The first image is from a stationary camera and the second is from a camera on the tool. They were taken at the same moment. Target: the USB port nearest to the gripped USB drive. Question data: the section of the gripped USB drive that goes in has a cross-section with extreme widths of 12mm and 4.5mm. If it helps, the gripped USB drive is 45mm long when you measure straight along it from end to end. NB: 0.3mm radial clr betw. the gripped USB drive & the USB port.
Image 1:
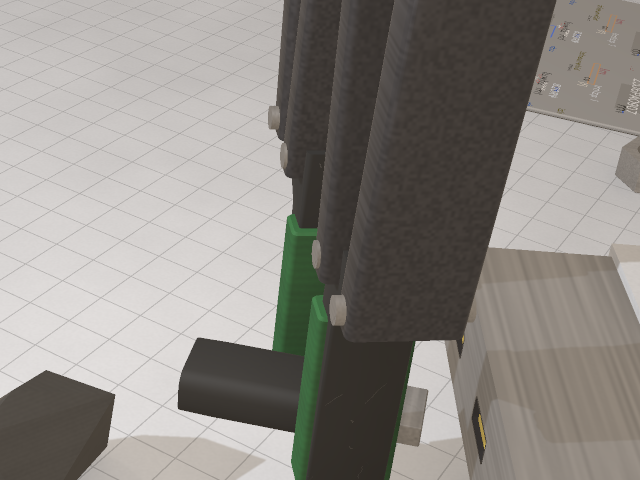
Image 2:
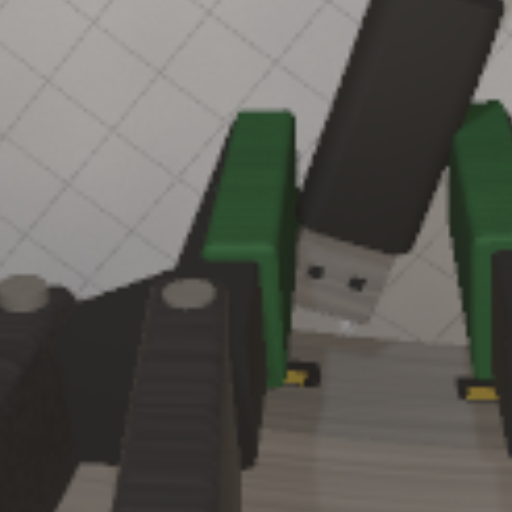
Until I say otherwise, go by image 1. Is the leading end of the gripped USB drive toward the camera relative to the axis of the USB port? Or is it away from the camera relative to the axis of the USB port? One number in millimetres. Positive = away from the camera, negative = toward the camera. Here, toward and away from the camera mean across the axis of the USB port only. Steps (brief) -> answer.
Image 1: tip at [423, 417], USB port at [478, 429]
Image 2: tip at [322, 305], USB port at [267, 369]
Let g be the gap along the axis, d the offset away from image 1's camera, and s the offset downward in image 1
s ≈ -1.5 mm
In image 1 it looks 10.2 mm out along the axis: 0.98 g + 0.21 d = 10.2
In image 2 it looks 5.7 mm across the axis (right is positive): 0.76 d - 0.65 s = 5.7
Solving: g = 9.1 mm, d = 6.2 mm
So: 6.2

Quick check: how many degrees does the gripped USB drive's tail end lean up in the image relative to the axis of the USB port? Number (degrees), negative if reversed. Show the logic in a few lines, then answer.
Tip at [423, 417]
30 mm back along its center line: [267, 387]
If it were straight, that would be at [263, 407]
The difference has a component of 19.9 px up in the image
At about 5.39 px/mm, that's 19.9 / 5.39 = 3.7 mm
Its tail end leans asin(3.7 / 30) = 7° that way, so its tip points down in the image
So: 7

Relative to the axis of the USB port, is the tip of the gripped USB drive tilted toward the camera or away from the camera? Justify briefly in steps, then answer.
If it were straight, the gripped USB drive would be seen about 80° from end-on
It's seen about 90° from end-on
Its tail end leans 90 - 80 = 10° away from the camera, so its tip points toward the camera
So: Toward

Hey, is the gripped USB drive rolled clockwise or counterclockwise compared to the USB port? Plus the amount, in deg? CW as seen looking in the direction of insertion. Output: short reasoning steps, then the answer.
Across its tip, its midline runs from [422, 427] to [425, 408]
Matched to the USB port, that would run from [422, 427] to [425, 408]
So it's rolled about 0°
So: 0°
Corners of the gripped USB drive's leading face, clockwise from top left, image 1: [428, 388], [422, 429], [418, 447], [425, 407]
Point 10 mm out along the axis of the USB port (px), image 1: [424, 426]
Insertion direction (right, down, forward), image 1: [0.99, 0.07, 0.07]
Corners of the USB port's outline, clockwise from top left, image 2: [220, 353], [317, 365], [316, 386], [216, 373]
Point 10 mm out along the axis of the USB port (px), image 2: [275, 305]
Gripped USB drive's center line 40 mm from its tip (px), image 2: [429, 26]
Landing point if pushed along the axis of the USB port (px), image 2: [313, 363]
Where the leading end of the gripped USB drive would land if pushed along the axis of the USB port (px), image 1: [472, 421]
